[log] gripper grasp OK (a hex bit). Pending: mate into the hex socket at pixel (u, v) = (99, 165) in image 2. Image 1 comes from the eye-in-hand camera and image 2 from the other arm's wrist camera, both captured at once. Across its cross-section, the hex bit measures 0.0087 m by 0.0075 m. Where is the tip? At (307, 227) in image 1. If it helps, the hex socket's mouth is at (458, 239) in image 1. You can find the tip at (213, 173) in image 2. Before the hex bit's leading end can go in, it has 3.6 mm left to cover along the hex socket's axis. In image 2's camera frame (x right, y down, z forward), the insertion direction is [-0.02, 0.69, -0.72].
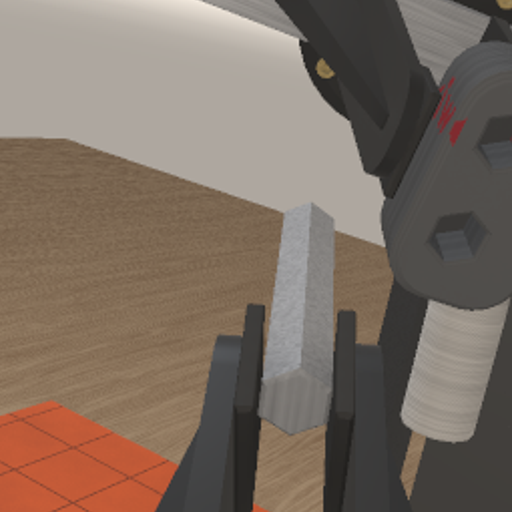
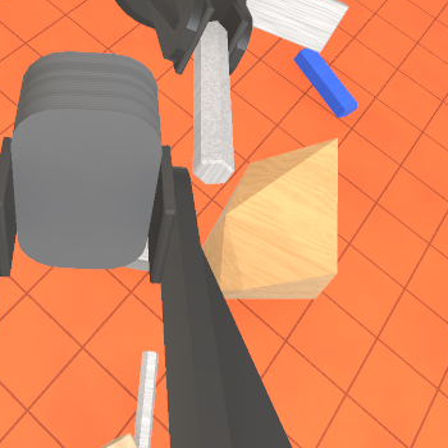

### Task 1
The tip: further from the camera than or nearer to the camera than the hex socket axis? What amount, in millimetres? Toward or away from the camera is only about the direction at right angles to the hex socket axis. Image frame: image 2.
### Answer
9 mm further
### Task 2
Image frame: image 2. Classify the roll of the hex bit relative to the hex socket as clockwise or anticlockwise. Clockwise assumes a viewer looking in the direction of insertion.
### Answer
Anticlockwise
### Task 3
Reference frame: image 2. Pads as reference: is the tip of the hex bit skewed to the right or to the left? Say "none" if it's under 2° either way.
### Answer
none
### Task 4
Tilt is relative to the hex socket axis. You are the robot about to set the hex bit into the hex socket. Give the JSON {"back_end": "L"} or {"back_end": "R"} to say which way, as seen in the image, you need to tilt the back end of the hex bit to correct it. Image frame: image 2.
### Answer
{"back_end": "L"}
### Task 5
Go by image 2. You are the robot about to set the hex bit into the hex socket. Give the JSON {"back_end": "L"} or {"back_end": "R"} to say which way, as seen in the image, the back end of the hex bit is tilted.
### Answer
{"back_end": "R"}
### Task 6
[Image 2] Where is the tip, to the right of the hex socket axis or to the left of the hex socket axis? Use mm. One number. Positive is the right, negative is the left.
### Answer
23
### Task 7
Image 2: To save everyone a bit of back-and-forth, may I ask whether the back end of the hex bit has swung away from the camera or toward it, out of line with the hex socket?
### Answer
Toward
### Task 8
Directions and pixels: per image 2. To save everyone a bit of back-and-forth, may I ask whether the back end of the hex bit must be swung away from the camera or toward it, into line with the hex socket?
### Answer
Away
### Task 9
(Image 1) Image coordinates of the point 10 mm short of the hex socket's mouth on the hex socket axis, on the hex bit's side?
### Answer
(469, 270)
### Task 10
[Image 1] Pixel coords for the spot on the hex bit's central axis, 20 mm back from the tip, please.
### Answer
(303, 283)
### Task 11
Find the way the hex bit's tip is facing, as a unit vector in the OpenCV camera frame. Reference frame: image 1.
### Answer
[0.00, -0.45, 0.89]
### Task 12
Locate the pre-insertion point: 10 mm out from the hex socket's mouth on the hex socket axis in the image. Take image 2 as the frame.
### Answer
(100, 131)
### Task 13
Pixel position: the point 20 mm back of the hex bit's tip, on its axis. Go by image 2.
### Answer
(212, 108)
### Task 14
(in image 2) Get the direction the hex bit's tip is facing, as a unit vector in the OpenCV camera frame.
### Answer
[-0.11, 0.73, -0.68]
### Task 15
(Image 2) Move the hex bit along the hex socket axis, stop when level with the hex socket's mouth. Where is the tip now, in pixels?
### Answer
(215, 186)
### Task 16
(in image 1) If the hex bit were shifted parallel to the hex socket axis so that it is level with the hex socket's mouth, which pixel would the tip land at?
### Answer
(306, 216)
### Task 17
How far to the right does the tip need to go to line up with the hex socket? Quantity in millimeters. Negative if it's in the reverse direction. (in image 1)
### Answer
23
